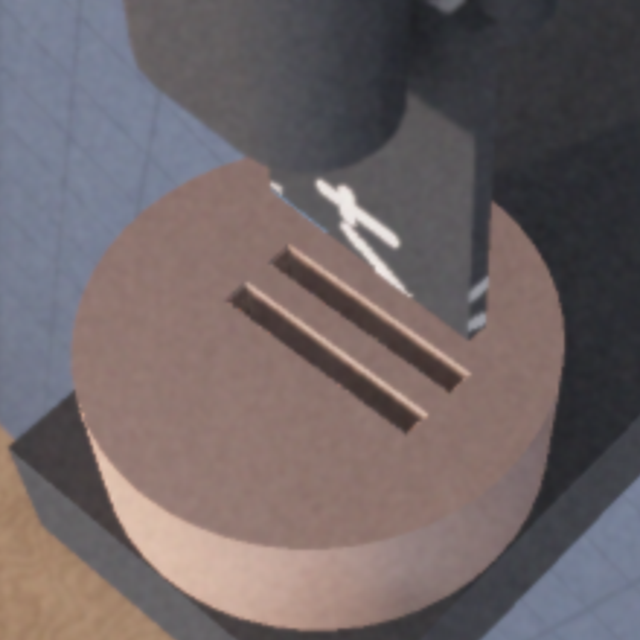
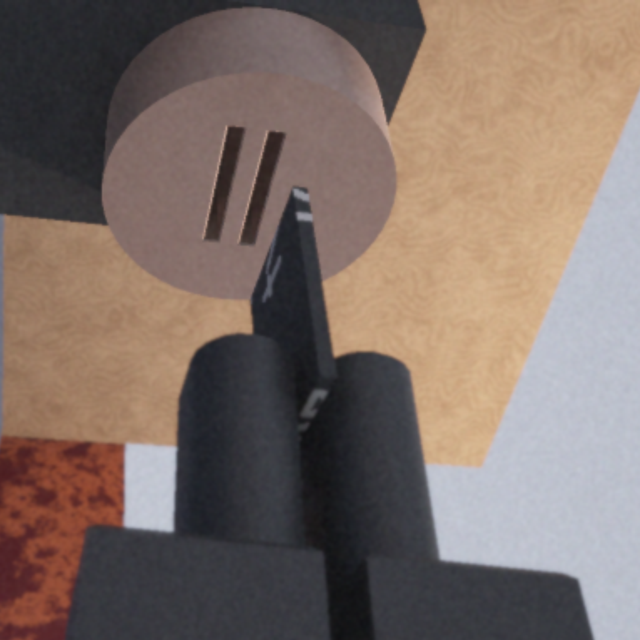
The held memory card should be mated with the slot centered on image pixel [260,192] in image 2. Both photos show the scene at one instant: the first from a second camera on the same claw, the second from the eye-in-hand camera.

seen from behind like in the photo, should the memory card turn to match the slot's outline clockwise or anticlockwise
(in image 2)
anticlockwise
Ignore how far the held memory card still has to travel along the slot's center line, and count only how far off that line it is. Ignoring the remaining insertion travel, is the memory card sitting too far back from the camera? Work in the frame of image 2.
No.
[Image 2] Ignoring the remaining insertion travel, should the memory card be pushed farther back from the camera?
Yes.
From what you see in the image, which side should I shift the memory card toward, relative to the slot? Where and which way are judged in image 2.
The left
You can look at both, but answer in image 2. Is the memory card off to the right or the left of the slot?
It's off to the right.
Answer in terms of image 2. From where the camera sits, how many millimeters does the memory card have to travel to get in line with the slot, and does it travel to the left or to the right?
2 mm, to the left
